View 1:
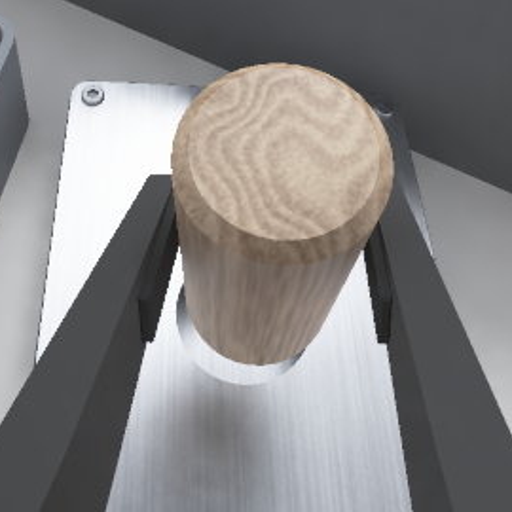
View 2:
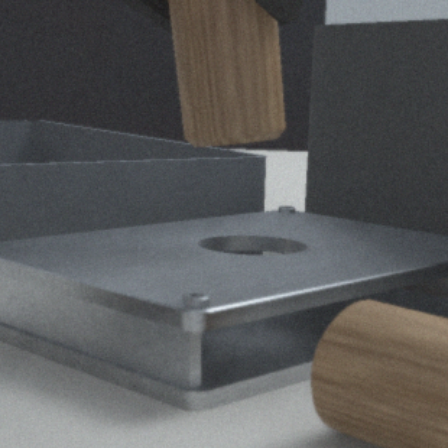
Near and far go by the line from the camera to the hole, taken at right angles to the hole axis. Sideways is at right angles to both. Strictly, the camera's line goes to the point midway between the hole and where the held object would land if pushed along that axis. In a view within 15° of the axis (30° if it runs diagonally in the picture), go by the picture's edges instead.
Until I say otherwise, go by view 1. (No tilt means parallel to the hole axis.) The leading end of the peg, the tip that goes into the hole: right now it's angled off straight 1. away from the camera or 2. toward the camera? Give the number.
1
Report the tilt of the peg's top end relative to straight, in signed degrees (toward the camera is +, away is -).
+6.4°
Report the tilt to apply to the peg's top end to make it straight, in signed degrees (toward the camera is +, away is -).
-6.4°
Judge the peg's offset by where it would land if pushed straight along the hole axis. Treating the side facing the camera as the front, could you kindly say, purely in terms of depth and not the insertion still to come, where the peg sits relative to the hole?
In front of it
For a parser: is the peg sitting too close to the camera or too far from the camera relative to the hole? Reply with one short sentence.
It is too close to the camera.
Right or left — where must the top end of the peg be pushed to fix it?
It must be pushed to the right.
